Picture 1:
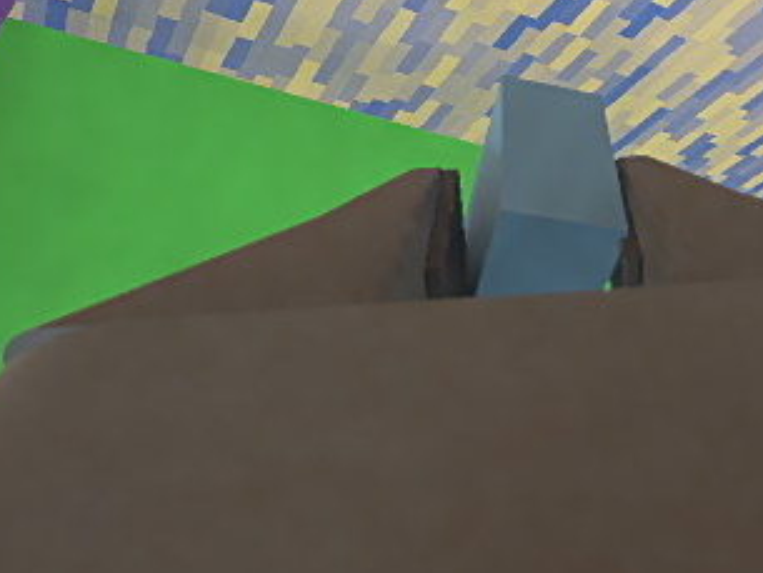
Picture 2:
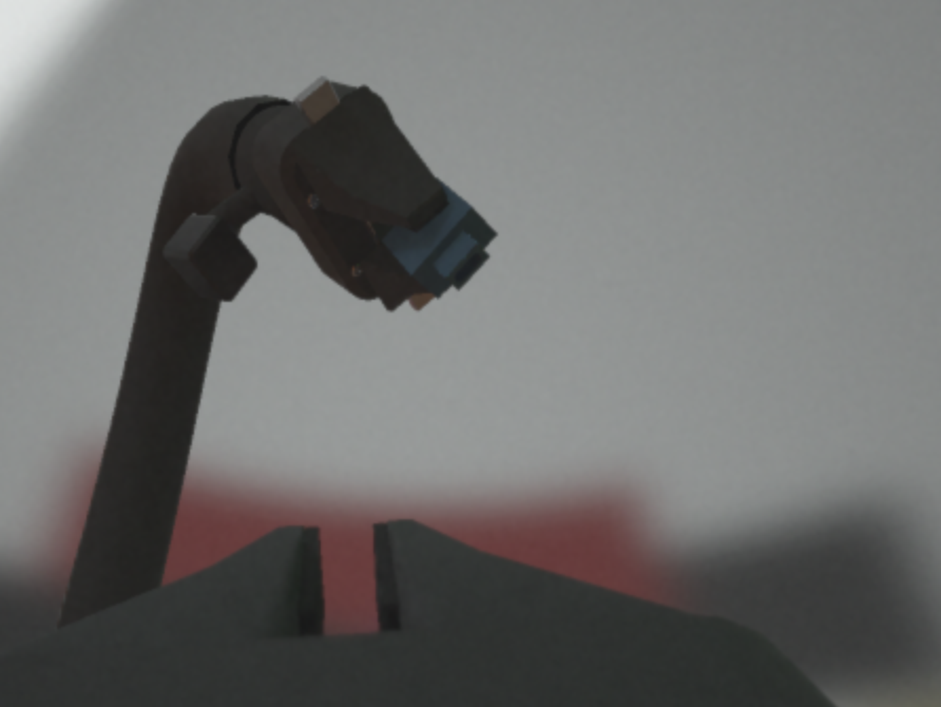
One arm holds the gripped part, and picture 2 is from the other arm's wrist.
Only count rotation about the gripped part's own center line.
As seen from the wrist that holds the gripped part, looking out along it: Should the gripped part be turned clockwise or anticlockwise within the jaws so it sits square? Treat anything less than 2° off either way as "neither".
Anticlockwise
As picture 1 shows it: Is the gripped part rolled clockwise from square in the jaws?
Yes
